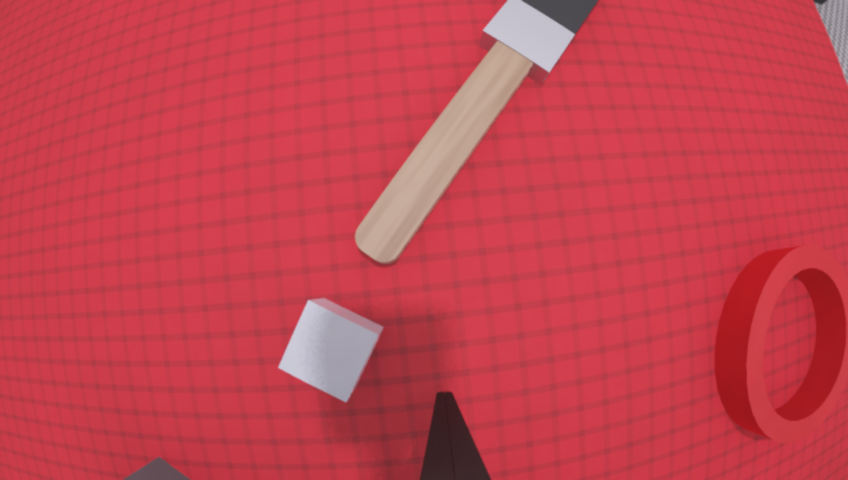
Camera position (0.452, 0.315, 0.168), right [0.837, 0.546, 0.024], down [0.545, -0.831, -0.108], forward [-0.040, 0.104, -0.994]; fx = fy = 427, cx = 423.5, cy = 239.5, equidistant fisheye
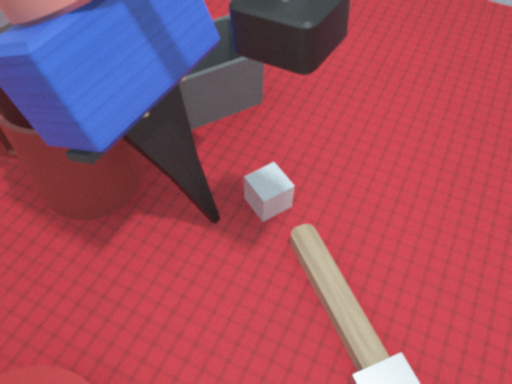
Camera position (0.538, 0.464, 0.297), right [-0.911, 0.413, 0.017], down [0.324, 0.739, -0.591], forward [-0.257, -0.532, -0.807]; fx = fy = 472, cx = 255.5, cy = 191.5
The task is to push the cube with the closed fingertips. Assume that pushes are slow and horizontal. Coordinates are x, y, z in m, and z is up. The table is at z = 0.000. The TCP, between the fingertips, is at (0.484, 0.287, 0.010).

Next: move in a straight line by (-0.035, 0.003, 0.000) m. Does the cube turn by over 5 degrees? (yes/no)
yes

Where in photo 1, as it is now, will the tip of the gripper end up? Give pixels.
(369, 338)

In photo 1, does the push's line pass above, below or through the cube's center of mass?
Above it

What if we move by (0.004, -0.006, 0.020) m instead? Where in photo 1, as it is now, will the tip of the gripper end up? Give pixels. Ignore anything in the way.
(449, 430)

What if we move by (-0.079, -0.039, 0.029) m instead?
(187, 372)

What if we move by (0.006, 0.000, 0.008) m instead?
(459, 409)
